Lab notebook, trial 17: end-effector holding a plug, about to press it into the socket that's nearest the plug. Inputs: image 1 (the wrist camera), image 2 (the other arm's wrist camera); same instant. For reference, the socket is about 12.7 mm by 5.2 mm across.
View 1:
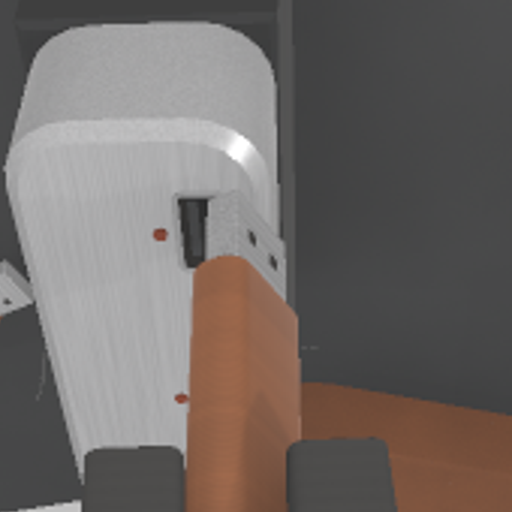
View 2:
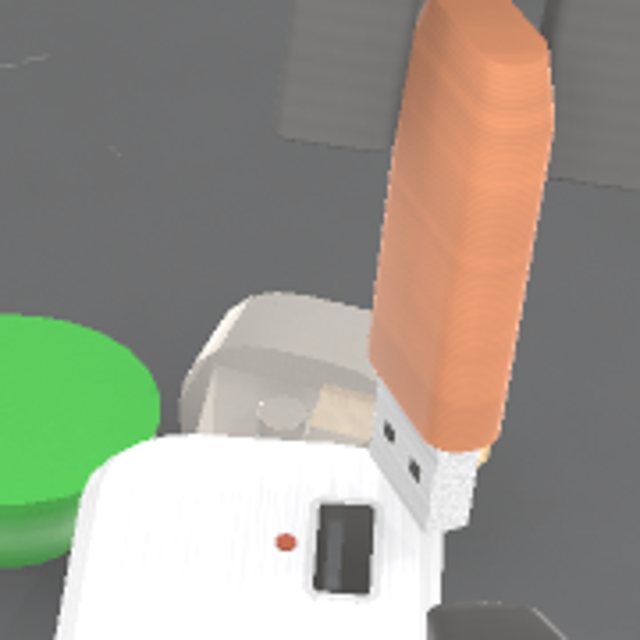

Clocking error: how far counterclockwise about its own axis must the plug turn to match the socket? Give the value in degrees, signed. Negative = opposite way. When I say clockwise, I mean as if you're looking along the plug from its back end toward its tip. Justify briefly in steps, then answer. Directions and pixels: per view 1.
Across its tip, its midline runs from (231, 228) to (262, 215)
Matched to the socket, that would run from (229, 223) to (264, 221)
So it's rolled about 28° counterclockwise
Answer: -28
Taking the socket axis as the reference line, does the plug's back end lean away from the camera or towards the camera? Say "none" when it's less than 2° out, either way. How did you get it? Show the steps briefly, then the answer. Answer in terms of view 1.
If it were straight, the plug would be seen about 43° from end-on
It's seen about 47° from end-on
Its back end leans 47 - 43 = 4° away from the camera, so its tip points towards the camera
Answer: Away
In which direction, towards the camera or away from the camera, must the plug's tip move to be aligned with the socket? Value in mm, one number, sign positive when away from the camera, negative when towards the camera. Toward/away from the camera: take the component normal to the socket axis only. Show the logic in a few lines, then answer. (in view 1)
View 1: tip at (247, 222), socket at (201, 233)
View 2: tip at (417, 490), socket at (344, 548)
Let g be the gap along the axis, d the offset away from view 1's camera, and s the offset to the right in view 1
s ≈ 5.7 mm
In view 1 it looks -1.9 mm out along the axis: 0.69 g + 0.72 d - 0.02 s = -1.9
In view 2 it looks 5.9 mm out along the axis: 0.76 g - 0.65 d - 0.07 s = 5.9
Solving: g = 3.4 mm, d = -5.7 mm
Answer: 5.7
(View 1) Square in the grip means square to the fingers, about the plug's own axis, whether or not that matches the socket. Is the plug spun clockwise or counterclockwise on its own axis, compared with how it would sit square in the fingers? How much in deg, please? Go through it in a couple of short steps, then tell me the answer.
Across its tip, its midline runs from (231, 228) to (262, 215)
Square in the fingers, that would run from (229, 222) to (265, 222)
So it's rolled about 30° counterclockwise
Answer: Counterclockwise, 30°
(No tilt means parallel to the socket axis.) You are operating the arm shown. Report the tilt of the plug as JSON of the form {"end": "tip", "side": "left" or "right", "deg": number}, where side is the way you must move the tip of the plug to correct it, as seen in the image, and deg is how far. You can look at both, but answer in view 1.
{"end": "tip", "side": "right", "deg": 3}
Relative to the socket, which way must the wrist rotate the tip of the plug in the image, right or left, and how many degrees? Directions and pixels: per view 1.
Right, 3 degrees
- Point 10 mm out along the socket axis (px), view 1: (195, 288)
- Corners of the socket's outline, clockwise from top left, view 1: (177, 197), (218, 196), (223, 267), (185, 267)
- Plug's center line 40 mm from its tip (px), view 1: (245, 498)
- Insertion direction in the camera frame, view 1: [0.10, -0.78, 0.62]
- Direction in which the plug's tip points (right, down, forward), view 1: [0.05, -0.82, 0.57]
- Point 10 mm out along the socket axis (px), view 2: (350, 464)
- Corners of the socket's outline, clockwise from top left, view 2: (319, 502), (375, 506), (370, 596), (312, 592)
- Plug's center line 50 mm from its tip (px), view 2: (485, 43)
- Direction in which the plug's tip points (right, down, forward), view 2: [-0.03, 0.72, 0.70]
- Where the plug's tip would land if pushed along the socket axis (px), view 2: (414, 517)
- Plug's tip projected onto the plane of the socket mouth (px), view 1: (248, 203)
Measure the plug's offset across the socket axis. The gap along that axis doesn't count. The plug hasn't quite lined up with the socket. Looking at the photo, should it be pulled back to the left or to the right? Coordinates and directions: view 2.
It should be pulled back to the left.
